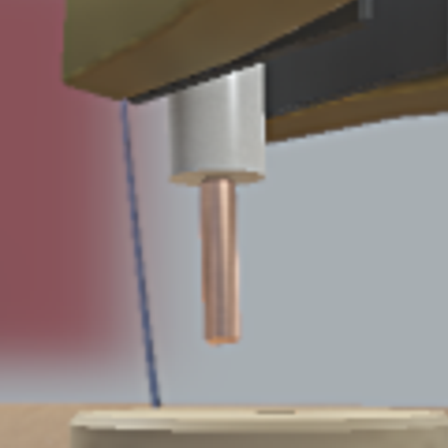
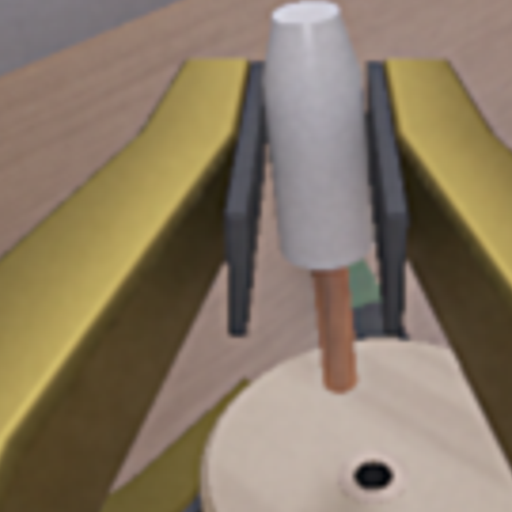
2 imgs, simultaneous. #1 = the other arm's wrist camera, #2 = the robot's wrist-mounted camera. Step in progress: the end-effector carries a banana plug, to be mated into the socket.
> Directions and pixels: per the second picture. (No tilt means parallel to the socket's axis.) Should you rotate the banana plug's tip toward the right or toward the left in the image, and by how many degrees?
Toward the left, 3°
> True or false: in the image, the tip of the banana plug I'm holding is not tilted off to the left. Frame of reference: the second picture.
True
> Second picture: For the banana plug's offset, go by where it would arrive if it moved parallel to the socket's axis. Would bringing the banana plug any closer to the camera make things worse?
No
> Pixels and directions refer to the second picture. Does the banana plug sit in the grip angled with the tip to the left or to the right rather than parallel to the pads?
right
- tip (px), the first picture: [222, 344]
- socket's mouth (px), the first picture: [276, 413]
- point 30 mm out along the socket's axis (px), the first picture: [275, 134]
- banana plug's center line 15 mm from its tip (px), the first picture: [218, 206]
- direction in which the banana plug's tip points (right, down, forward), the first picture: [0.03, 1.00, -0.05]
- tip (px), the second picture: [340, 385]
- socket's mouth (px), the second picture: [373, 475]
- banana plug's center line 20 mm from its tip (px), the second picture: [325, 224]
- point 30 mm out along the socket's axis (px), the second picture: [364, 225]
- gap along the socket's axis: 7.4 mm
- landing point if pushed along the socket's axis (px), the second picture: [343, 442]
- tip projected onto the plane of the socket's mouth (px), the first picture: [222, 413]
